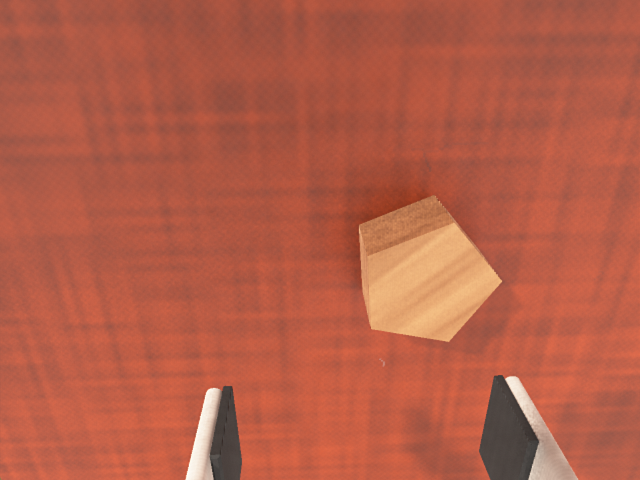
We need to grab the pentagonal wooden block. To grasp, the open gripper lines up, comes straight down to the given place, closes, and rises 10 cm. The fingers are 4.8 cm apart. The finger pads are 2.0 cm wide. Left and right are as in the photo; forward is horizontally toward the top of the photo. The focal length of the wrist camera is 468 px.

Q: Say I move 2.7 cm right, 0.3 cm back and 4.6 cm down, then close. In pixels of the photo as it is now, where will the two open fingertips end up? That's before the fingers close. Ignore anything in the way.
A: (351, 299) and (517, 293)

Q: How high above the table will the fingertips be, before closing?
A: 0.9 cm

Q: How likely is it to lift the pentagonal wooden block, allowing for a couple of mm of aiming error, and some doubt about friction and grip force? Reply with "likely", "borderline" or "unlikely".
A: likely

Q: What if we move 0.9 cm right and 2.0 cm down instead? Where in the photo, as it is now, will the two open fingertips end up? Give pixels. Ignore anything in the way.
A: (287, 352) and (493, 345)
